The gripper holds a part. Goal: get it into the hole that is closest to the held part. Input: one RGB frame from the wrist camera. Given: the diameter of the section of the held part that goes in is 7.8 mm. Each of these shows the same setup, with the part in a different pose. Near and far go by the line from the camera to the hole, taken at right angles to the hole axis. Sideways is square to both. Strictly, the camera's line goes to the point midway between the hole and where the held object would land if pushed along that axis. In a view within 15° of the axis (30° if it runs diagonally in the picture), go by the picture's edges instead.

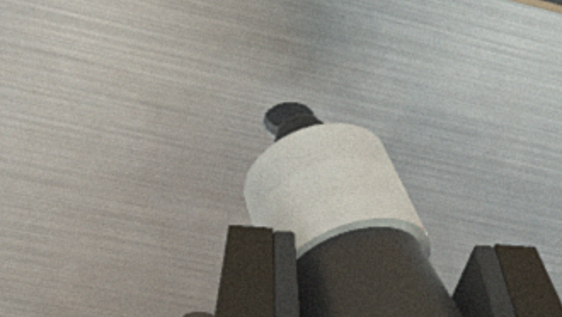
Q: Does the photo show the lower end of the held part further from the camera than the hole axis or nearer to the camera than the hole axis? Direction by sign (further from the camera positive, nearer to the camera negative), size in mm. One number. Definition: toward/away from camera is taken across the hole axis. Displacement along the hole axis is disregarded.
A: -7.2
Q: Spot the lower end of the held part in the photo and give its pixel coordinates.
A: (298, 129)
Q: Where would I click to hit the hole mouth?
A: (289, 121)
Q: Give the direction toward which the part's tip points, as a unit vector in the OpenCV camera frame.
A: [-0.24, -0.58, 0.78]

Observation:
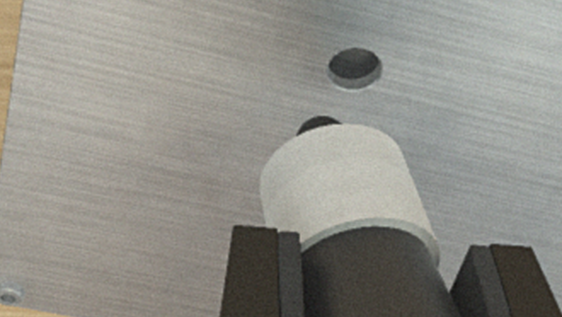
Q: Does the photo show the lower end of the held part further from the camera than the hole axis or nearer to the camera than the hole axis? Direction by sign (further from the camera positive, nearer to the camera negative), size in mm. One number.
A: +2.9
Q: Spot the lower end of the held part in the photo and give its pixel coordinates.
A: (319, 131)
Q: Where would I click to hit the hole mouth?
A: (354, 70)
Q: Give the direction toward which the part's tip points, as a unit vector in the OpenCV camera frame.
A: [-0.14, -0.57, 0.81]

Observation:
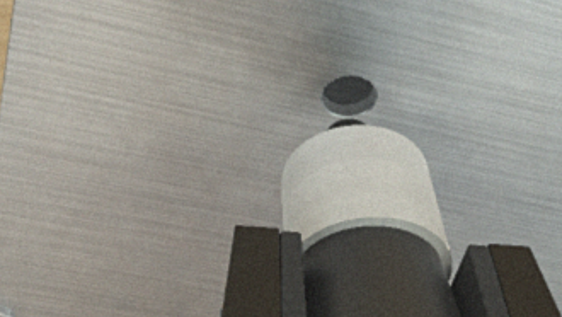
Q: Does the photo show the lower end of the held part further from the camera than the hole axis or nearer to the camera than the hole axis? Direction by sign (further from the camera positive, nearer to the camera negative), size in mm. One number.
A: +1.9
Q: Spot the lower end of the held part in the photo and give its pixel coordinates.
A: (347, 134)
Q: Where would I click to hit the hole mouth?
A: (349, 97)
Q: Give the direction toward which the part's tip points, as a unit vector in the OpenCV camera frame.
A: [-0.01, -0.55, 0.84]

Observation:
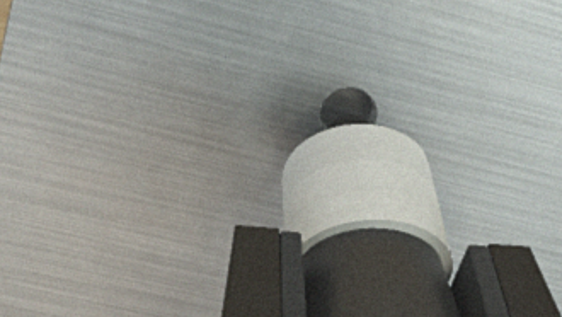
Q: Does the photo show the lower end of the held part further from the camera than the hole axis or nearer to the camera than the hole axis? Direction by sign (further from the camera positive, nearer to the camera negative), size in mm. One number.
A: +1.6
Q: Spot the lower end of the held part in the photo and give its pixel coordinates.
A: (348, 130)
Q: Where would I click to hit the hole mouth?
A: (348, 114)
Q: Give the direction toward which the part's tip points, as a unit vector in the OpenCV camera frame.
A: [-0.01, -0.58, 0.82]

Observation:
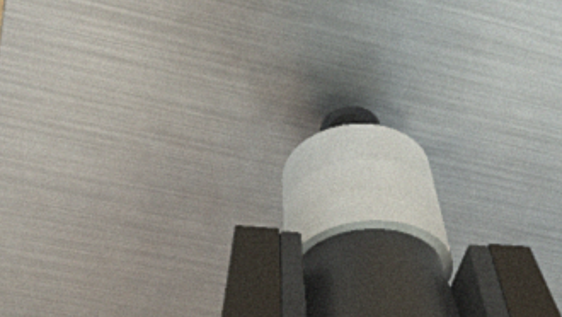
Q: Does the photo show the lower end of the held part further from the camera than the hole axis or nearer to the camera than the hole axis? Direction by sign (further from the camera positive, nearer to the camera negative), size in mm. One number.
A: +0.1
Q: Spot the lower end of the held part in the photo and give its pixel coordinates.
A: (349, 129)
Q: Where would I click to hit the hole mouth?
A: (350, 128)
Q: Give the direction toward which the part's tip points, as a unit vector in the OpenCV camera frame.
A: [0.00, -0.58, 0.81]

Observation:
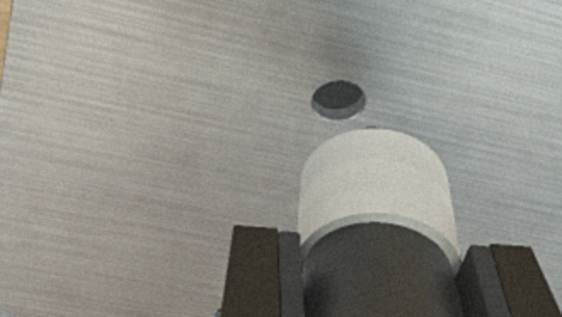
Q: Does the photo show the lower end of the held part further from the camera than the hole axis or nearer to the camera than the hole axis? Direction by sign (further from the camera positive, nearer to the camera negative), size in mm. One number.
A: +2.3
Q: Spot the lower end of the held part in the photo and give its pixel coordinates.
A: (371, 143)
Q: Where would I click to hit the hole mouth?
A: (338, 101)
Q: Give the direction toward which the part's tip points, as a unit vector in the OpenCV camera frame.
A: [0.10, -0.49, 0.87]

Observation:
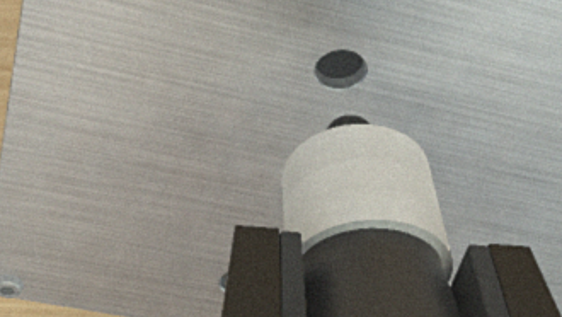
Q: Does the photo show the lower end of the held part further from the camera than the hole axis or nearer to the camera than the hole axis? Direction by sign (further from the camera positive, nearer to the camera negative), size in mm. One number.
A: 0.0
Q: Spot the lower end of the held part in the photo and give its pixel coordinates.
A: (348, 130)
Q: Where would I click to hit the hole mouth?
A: (340, 70)
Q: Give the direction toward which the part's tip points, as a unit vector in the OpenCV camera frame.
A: [-0.01, -0.58, 0.82]

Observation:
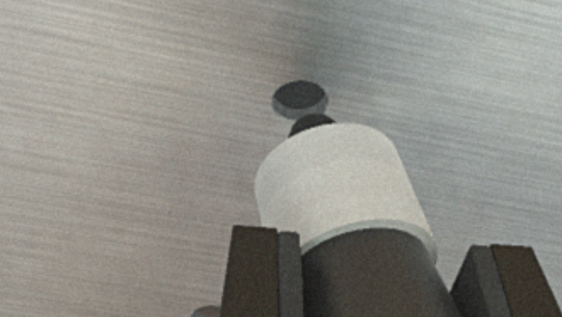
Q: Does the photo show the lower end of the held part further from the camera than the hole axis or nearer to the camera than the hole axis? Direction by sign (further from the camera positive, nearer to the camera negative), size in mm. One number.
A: +0.2
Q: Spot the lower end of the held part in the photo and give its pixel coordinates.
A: (312, 129)
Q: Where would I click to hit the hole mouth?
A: (300, 102)
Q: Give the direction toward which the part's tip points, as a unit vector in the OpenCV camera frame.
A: [-0.18, -0.59, 0.79]
